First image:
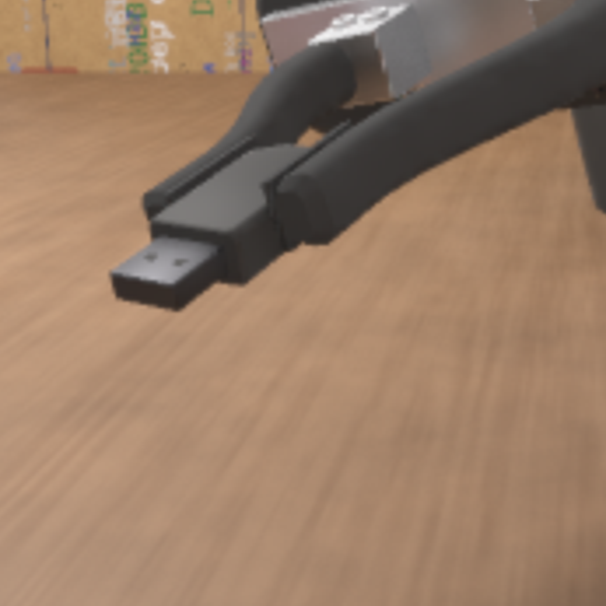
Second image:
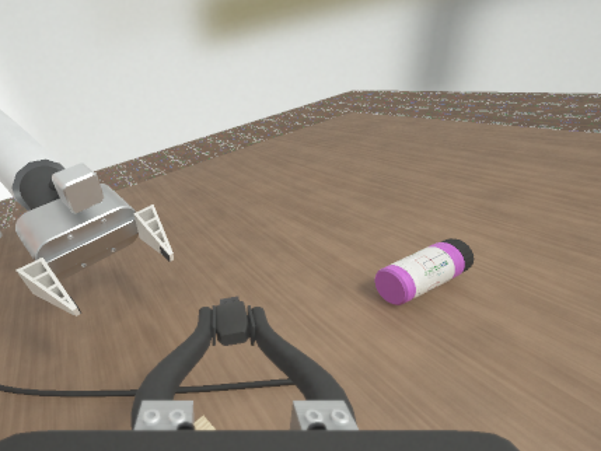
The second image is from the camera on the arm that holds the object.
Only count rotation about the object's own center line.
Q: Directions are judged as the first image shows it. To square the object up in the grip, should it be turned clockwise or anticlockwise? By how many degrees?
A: 11 degrees anticlockwise
